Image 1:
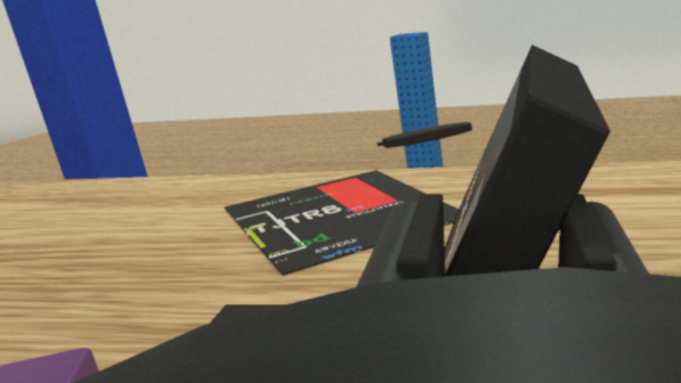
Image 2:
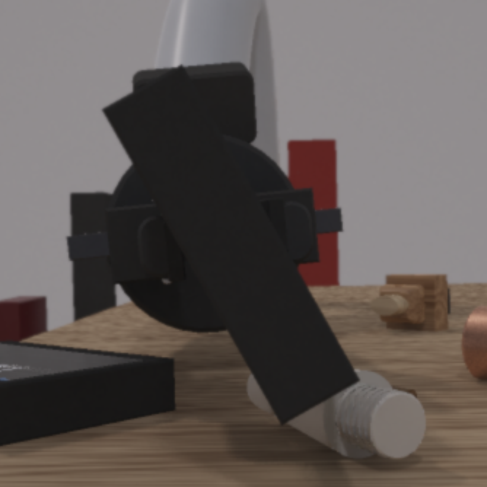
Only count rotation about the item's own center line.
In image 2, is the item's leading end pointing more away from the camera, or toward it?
Toward
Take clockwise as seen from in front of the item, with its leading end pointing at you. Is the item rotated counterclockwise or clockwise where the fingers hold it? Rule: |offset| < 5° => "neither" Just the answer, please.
Counterclockwise
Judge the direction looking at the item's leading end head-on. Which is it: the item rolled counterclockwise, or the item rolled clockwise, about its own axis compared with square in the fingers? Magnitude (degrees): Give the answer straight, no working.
Counterclockwise, 23°
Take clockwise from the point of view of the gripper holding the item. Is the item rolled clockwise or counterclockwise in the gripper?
Clockwise
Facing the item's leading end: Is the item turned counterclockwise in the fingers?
Yes
